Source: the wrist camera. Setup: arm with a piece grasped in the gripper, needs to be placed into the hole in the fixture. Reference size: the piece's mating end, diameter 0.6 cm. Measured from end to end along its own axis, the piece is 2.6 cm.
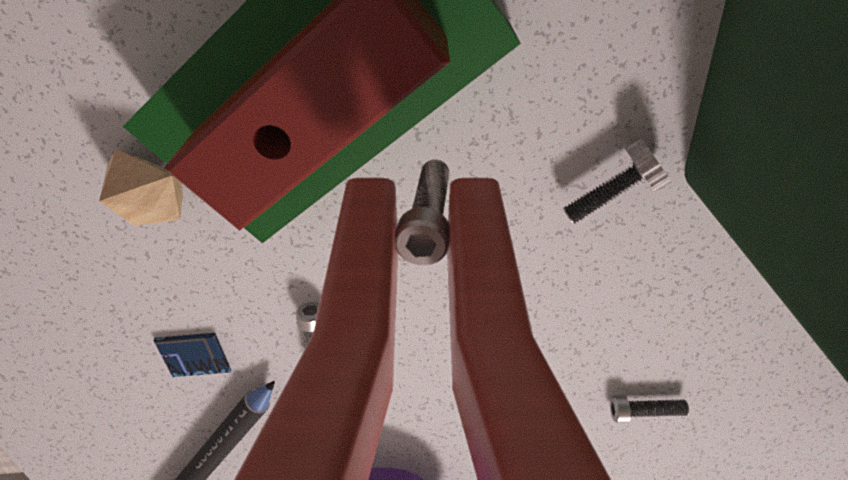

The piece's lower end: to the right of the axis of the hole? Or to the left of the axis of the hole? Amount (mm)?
right, 33 mm
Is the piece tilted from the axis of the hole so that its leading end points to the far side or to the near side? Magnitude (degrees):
near side, 1.8°
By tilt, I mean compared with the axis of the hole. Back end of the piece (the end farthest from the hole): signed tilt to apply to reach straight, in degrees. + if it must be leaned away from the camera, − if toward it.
-1.8°
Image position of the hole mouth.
[272, 142]
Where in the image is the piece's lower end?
[435, 171]
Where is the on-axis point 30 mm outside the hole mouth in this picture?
[229, 225]
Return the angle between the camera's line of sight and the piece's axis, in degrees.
28.3°
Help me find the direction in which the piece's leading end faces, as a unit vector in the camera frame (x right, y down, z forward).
[0.11, -0.56, 0.82]
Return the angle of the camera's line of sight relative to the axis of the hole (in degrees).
28.6°
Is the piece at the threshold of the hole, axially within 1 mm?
yes
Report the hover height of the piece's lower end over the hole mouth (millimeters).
0 mm
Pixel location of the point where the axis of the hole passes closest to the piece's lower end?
[271, 143]
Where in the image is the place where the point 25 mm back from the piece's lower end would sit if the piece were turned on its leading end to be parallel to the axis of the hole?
[438, 241]
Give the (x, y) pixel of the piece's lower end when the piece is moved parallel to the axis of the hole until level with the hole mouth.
[435, 170]
